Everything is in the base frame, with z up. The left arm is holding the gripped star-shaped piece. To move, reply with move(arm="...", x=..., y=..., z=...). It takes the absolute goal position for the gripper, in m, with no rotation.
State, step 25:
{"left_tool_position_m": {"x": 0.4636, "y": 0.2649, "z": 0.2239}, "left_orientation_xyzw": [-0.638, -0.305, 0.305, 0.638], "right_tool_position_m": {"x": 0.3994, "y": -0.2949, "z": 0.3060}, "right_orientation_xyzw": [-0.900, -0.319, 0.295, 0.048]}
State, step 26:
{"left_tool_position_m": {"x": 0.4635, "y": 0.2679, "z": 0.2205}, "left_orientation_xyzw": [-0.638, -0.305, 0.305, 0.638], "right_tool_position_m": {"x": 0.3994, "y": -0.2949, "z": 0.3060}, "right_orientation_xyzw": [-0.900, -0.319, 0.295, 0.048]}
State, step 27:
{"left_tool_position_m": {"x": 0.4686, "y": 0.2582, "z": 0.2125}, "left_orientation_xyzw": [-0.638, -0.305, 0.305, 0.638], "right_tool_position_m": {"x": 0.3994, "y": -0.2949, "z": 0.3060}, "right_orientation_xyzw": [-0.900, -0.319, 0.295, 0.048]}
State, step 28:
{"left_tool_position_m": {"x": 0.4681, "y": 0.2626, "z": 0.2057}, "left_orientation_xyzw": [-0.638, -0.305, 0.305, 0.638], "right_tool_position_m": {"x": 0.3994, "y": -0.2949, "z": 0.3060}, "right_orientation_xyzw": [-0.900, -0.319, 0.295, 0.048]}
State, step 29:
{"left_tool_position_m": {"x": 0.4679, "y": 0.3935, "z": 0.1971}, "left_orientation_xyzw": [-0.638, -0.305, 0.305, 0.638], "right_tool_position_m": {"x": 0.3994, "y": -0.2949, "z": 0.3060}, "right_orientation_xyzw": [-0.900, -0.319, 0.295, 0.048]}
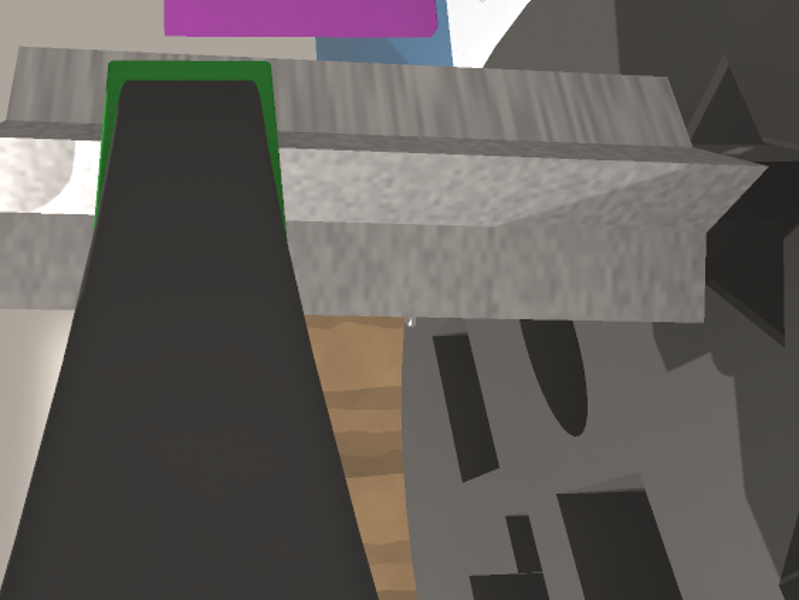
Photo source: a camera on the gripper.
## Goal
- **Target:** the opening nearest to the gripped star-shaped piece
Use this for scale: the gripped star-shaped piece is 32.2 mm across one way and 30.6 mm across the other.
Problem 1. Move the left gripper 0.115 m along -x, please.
move(arm="left", x=0.3529, y=0.3935, z=0.1971)

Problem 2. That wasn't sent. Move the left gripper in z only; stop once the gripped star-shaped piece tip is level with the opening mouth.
move(arm="left", x=0.4679, y=0.3935, z=0.1898)
